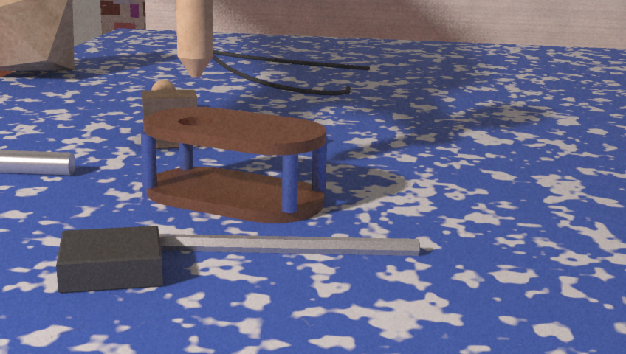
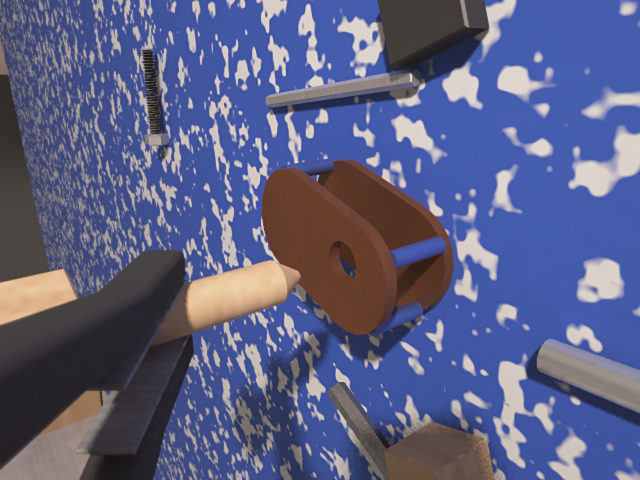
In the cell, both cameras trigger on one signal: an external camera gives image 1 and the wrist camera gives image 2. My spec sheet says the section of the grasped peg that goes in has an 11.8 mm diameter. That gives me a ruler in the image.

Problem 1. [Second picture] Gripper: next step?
It's lined up and straight, so push it straight in.
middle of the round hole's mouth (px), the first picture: (196, 121)
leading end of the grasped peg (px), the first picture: (195, 76)
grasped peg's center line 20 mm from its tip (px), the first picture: (194, 16)
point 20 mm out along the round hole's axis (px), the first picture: (195, 63)
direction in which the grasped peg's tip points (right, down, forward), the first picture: [-0.02, 0.95, 0.31]
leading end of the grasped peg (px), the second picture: (297, 275)
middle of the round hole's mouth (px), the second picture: (342, 261)
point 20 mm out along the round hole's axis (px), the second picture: (283, 279)
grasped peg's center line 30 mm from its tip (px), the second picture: (191, 307)
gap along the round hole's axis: 15 mm
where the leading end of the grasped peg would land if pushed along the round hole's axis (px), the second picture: (341, 262)
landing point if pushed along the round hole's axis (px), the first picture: (196, 121)
